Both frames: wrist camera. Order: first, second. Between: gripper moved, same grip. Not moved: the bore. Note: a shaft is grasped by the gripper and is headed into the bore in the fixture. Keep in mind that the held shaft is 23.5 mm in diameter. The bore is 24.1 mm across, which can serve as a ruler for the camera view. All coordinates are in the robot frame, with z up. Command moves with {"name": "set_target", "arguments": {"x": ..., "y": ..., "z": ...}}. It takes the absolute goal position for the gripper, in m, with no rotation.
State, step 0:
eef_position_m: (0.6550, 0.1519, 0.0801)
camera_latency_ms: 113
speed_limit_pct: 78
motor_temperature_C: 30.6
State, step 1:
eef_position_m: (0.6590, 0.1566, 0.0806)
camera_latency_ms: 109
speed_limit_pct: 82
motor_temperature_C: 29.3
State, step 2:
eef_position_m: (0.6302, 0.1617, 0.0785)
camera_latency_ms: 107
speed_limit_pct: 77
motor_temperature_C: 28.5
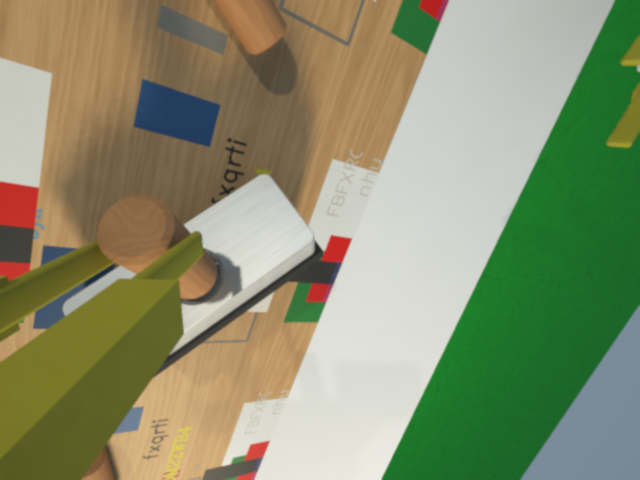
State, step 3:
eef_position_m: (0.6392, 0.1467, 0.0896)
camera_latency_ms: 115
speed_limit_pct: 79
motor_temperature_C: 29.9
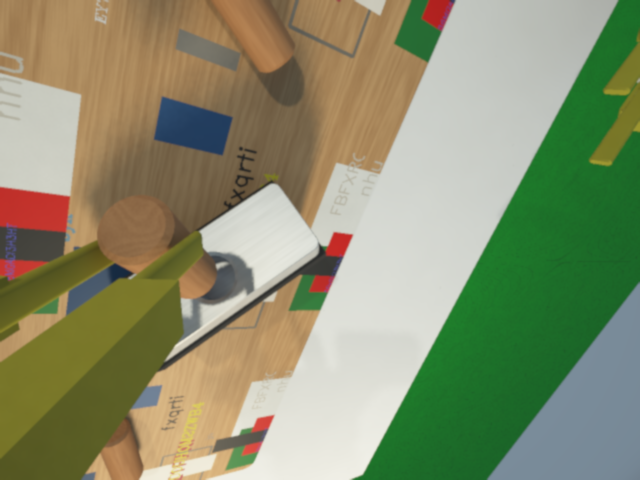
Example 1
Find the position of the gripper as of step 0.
(0.6550, 0.1519, 0.0801)

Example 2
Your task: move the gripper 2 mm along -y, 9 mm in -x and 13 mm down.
{"name": "set_target", "arguments": {"x": 0.6302, "y": 0.1447, "z": 0.0766}}
